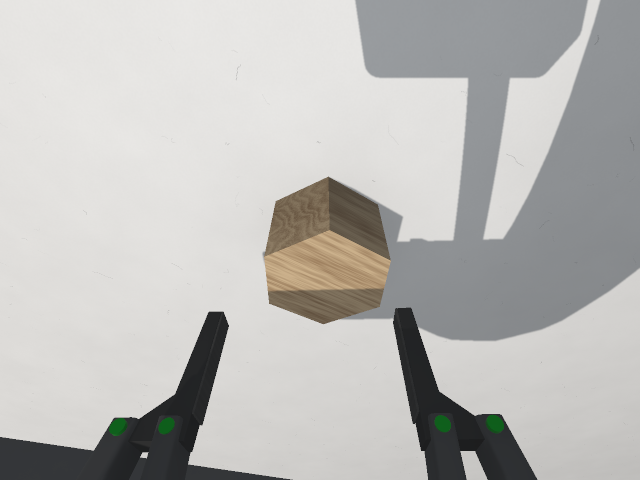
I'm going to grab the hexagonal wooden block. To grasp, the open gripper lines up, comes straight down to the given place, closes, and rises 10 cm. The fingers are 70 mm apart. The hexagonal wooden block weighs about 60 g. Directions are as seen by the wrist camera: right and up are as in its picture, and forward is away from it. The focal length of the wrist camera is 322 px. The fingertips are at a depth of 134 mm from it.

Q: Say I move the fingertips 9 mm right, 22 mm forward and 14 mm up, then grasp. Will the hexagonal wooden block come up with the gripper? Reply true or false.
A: true
